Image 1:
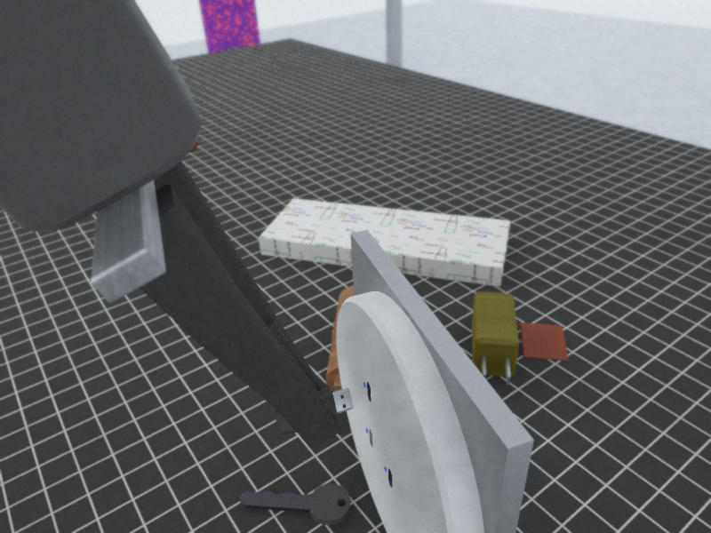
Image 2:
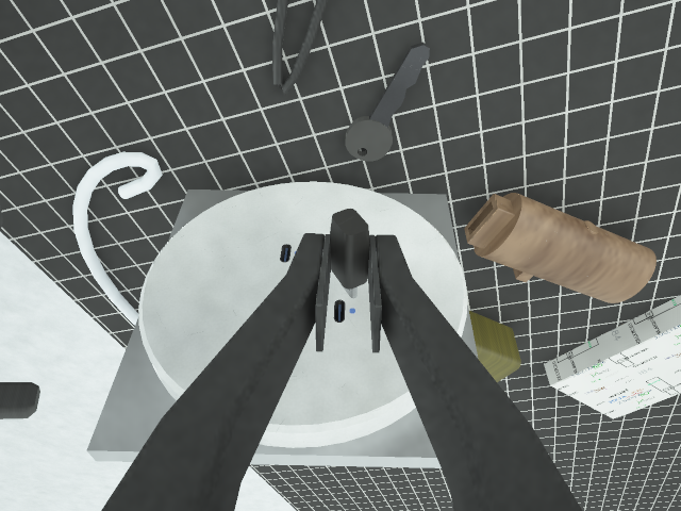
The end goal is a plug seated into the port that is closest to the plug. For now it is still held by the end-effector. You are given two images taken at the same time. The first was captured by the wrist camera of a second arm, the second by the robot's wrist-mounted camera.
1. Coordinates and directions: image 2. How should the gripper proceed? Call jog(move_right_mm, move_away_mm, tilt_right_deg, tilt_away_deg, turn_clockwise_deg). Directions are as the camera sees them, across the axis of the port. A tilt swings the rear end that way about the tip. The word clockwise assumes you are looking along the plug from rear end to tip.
jog(-2.9, -3.5, 0, 0, 31)

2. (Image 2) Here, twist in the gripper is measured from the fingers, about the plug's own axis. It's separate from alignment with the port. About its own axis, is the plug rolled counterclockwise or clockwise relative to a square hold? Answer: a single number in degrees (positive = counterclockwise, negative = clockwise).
+30.6

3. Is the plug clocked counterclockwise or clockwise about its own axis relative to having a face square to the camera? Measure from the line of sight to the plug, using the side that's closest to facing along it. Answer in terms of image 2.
counterclockwise
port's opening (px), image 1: (369, 391)
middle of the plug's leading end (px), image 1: (350, 398)
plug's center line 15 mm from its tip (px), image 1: (312, 409)
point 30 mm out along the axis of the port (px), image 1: (291, 414)
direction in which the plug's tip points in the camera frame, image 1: [0.94, -0.22, 0.26]
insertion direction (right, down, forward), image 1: [0.94, -0.22, 0.26]
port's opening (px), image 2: (339, 311)
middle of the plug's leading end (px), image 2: (348, 289)
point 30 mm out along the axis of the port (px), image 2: (339, 244)
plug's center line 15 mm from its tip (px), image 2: (349, 256)
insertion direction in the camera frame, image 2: [-0.01, 0.69, 0.72]
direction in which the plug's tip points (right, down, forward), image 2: [-0.01, 0.69, 0.72]
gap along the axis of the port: 0.0065 m
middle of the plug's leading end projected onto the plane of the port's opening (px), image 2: (348, 302)
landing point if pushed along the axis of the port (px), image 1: (366, 393)
